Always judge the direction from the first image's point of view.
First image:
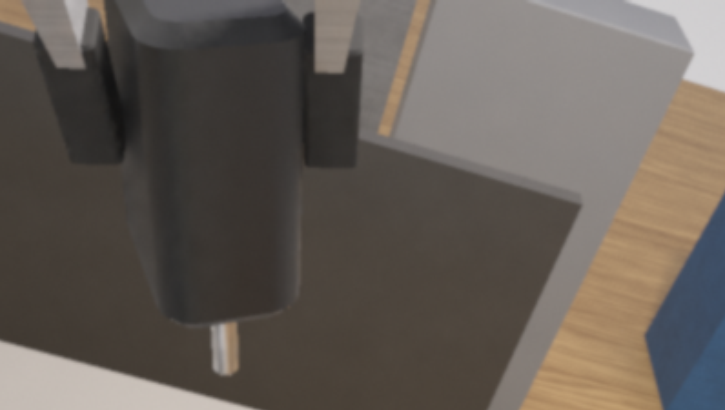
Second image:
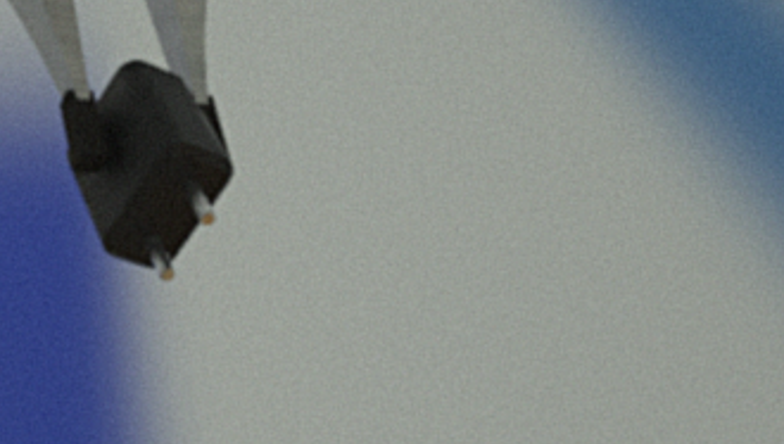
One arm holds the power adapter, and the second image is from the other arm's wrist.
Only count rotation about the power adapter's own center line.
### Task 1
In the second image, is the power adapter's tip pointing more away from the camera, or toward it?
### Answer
toward
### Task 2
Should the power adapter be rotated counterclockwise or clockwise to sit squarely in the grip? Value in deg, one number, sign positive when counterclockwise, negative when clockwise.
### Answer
-19
